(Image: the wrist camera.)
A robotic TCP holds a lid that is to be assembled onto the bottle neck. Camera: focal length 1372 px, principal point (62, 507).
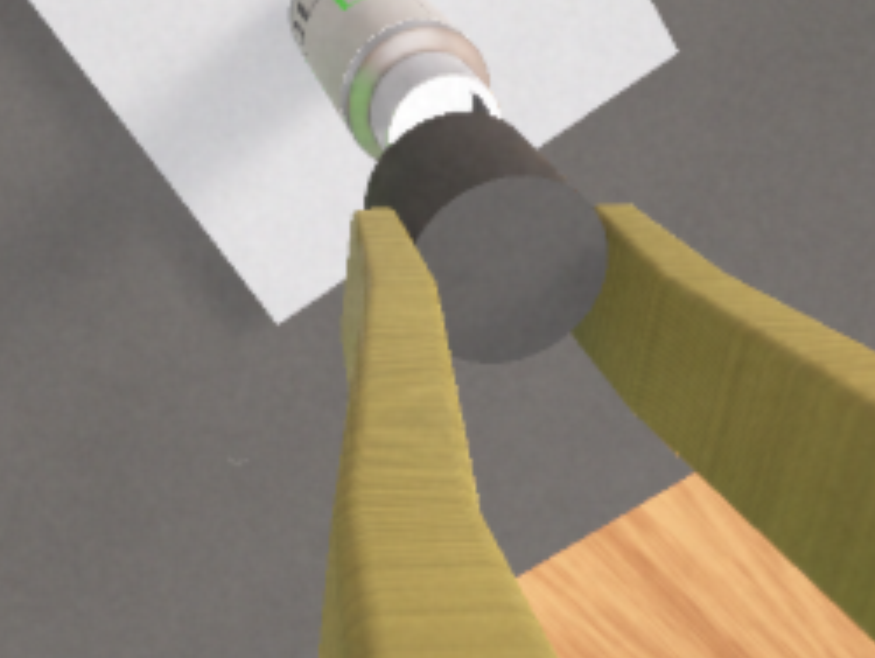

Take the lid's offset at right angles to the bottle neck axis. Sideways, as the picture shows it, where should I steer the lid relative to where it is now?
Further right
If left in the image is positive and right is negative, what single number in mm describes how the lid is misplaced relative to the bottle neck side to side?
+2.5 mm
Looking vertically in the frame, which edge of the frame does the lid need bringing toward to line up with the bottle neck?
The top edge
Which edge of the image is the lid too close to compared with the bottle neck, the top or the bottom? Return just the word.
bottom
